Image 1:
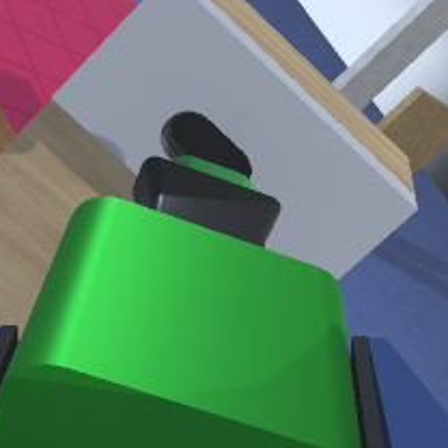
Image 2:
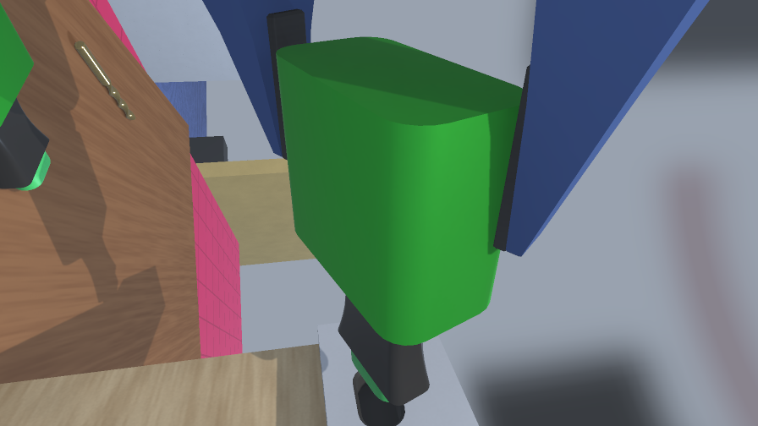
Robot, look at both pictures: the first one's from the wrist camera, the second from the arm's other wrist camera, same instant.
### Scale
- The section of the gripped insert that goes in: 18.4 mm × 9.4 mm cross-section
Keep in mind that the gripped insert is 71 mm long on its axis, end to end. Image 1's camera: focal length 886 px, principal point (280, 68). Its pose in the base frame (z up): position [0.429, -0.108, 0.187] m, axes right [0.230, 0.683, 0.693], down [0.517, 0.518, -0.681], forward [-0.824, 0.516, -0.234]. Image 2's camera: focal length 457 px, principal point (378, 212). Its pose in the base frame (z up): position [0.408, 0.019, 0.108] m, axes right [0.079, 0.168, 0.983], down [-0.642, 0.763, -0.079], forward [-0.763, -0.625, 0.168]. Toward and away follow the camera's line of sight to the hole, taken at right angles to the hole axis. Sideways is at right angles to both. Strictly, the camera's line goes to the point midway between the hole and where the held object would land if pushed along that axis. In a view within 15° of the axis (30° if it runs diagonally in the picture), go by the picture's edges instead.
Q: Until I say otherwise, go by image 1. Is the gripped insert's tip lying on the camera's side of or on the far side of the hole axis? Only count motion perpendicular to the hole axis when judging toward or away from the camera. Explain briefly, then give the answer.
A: Image 1: leading end at (208, 184), hole at (206, 154)
Image 2: leading end at (380, 371), hole at (377, 395)
Let g be the gap along the axis, d the offset away from image 1's camera, and s the offset to the right in image 1
s ≈ 2.7 mm
In image 1 it looks 5.0 mm out along the axis: 0.38 g + 0.92 d - 0.02 s = 5.0
In image 2 it looks 5.2 mm out along the axis: 0.67 g - 0.4 d - 0.62 s = 5.2
Solving: g = 10.9 mm, d = 1.0 mm
=> Far side
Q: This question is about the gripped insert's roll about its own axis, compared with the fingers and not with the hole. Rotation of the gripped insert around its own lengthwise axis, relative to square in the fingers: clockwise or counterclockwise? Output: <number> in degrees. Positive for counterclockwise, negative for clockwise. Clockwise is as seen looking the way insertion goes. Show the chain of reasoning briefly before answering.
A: Across its leading end, its midline runs from (165, 169) to (251, 200)
Square in the fingers, that would run from (162, 183) to (255, 186)
So it's rolled about 20° clockwise
=> -20
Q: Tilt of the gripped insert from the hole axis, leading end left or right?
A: Left
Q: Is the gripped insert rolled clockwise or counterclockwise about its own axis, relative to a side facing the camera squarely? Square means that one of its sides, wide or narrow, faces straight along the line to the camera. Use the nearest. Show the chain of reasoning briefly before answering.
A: Across its leading end, its midline runs from (165, 169) to (251, 200)
Square to the camera, that would run from (162, 179) to (254, 190)
So it's rolled about 14° clockwise
=> Clockwise
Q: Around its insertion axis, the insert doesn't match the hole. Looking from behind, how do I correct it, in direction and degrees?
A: Clockwise by 22°
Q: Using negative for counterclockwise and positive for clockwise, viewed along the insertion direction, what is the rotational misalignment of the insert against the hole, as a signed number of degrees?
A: -22°
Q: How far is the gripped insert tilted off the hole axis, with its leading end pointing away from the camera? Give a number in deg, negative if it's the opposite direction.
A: -3
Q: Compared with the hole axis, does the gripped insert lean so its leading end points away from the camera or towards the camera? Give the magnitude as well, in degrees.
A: Towards, 3°
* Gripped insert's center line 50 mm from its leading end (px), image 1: (185, 360)
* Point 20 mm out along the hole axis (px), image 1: (189, 194)
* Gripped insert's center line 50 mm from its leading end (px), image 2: (384, 190)
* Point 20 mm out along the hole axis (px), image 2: (378, 333)
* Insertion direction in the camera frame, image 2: [0.00, 0.90, 0.44]
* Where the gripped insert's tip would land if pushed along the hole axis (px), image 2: (380, 404)
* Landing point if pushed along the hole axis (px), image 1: (216, 164)
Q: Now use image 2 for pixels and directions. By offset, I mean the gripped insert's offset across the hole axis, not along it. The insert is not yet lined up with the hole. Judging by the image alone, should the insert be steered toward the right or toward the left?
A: Toward the left
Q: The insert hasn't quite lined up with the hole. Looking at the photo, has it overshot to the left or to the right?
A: It has overshot to the right.
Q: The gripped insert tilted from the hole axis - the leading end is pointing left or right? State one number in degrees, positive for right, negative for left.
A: -1
